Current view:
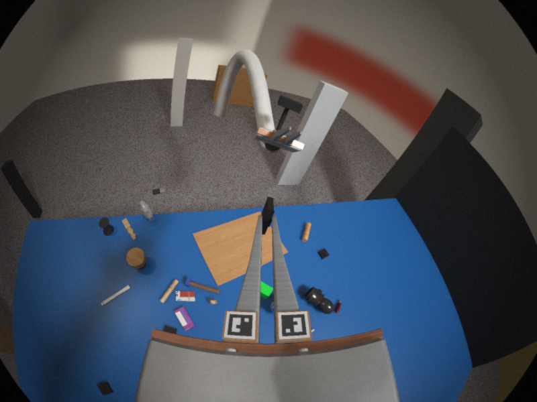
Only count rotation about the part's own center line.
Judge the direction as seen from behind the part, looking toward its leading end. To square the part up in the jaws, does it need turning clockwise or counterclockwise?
counterclockwise
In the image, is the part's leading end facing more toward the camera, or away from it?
away
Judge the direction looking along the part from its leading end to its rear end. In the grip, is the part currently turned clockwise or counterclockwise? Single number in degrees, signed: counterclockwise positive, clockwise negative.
17
